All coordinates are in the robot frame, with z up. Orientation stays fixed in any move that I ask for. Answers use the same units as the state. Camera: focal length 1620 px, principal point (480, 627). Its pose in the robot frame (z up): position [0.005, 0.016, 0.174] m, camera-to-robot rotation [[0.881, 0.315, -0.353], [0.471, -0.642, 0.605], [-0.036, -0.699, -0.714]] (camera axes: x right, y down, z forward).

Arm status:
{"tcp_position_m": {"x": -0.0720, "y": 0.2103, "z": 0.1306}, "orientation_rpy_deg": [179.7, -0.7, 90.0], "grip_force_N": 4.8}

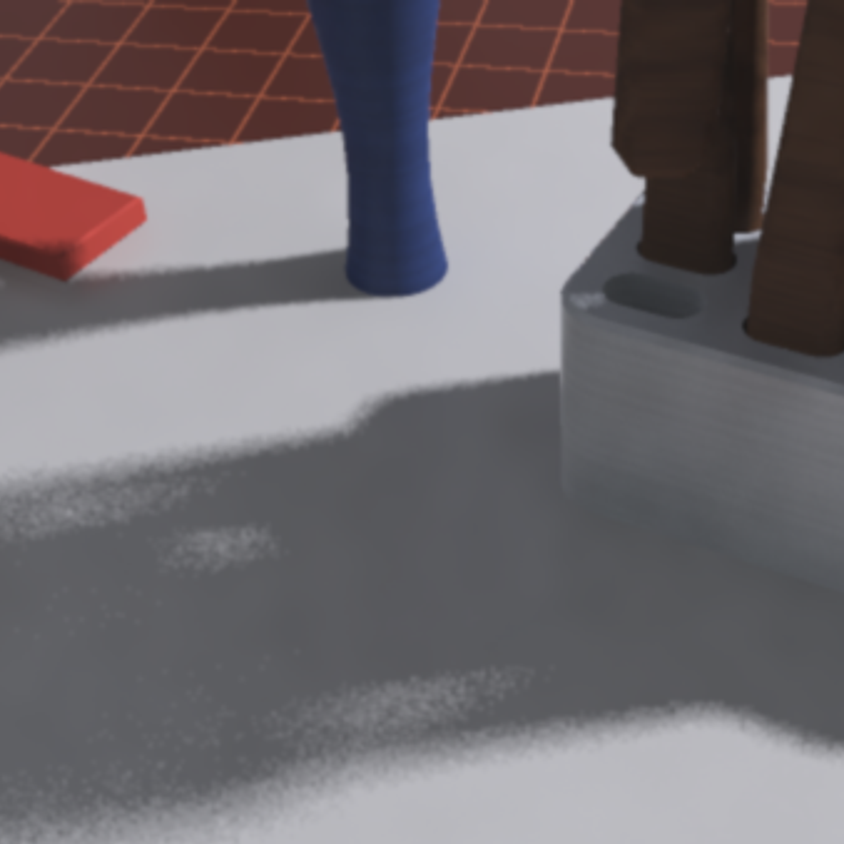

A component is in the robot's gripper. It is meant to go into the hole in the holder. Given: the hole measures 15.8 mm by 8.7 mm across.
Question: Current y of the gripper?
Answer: 0.2103
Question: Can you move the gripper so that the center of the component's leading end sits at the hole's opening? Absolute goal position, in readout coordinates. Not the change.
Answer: {"x": -0.0721, "y": 0.2103, "z": 0.1102}
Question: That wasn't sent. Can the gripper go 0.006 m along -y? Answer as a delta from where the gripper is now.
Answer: {"x": 0.0000, "y": -0.0060, "z": 0.0000}
